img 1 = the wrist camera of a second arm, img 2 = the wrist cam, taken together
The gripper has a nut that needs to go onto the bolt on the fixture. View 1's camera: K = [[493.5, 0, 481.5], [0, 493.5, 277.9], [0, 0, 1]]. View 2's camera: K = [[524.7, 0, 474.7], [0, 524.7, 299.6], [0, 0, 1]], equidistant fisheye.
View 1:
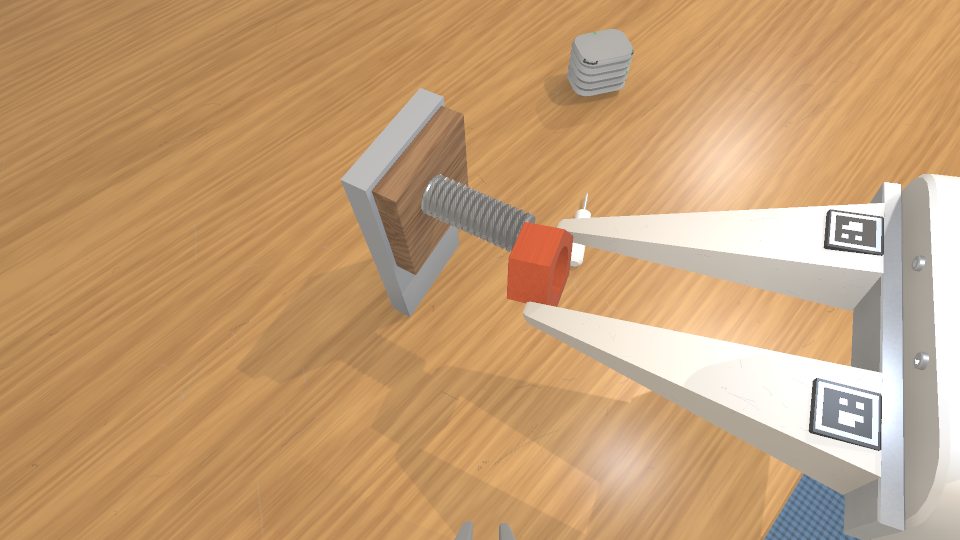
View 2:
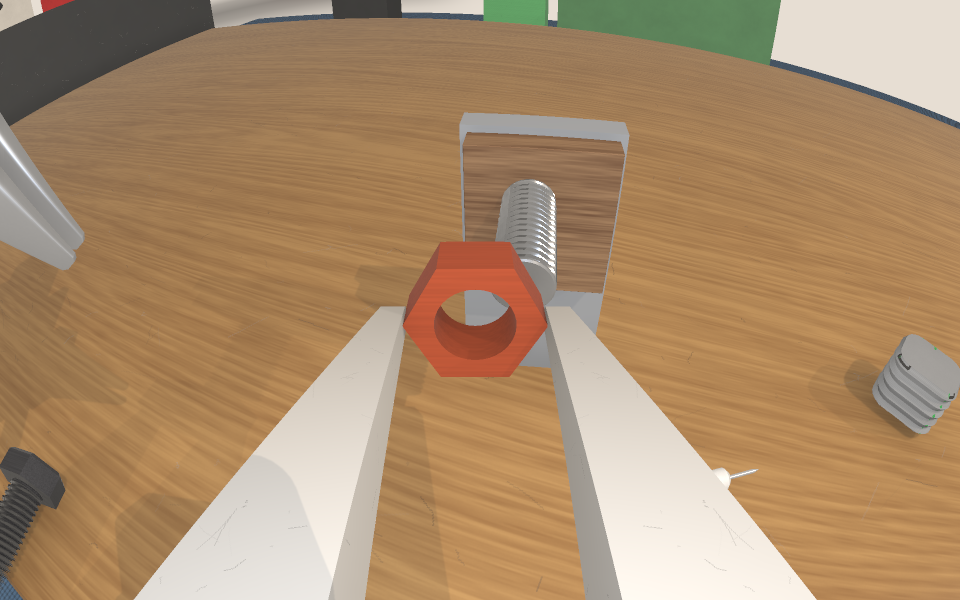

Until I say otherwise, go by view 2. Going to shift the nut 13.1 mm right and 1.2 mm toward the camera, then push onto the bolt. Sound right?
Not yet. Tilt the nut's rear end 6° left and 12° away from the camera, pivoting on its leading end. Then make that move, and push it straight on.
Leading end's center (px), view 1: (521, 262)
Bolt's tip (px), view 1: (526, 235)
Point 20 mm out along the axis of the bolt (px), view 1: (568, 253)
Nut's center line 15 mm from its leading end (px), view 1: (555, 269)
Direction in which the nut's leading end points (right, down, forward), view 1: [-0.91, -0.22, 0.37]
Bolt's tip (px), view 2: (522, 287)
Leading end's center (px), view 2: (475, 294)
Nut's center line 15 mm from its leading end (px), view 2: (475, 322)
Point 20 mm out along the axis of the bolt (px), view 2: (518, 336)
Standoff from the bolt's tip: 4.4 mm
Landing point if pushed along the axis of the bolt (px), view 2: (477, 284)
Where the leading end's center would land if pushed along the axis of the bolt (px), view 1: (512, 258)
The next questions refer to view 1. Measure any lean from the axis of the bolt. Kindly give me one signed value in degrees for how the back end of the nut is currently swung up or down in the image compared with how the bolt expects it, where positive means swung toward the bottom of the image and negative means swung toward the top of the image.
-12°
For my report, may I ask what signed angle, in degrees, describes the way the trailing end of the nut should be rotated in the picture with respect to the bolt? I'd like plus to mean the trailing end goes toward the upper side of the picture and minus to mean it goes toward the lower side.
-12°
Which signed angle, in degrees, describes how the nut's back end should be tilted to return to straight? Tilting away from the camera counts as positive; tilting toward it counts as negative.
+7°
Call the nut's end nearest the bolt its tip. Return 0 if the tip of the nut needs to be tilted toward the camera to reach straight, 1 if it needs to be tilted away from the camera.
0
